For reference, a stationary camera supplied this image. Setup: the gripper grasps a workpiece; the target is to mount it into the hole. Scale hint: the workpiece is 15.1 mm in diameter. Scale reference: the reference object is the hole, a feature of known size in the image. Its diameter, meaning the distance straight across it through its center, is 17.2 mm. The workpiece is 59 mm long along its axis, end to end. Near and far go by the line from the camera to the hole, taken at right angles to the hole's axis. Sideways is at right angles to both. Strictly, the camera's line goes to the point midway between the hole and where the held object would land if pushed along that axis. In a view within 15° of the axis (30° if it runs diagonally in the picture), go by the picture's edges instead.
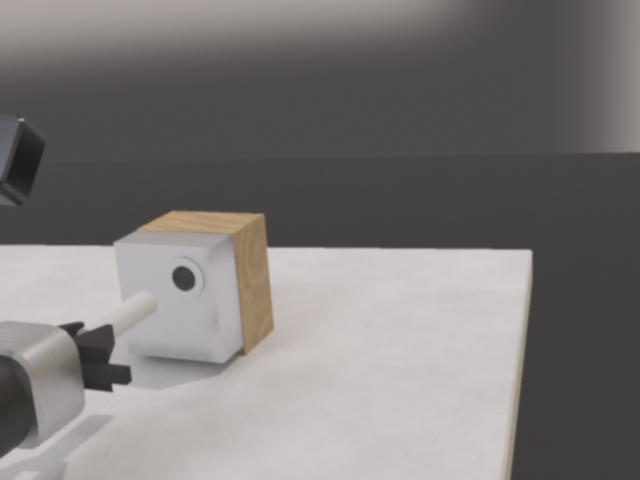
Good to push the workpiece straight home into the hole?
Yes. It's lined up and straight, so guide it straight in.

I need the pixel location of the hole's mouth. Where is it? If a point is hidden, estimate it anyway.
(183, 278)

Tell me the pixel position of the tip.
(146, 303)

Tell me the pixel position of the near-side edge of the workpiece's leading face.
(154, 297)

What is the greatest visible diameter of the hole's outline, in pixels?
27 px

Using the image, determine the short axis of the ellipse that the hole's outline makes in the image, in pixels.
22 px

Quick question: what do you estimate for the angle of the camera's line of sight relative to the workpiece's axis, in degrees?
39°

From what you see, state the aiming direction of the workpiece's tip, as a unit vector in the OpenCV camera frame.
[0.36, -0.29, 0.89]

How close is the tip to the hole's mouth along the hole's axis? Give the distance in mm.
45 mm

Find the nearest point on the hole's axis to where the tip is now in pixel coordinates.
(146, 303)

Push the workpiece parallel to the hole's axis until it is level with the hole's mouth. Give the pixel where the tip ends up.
(183, 278)
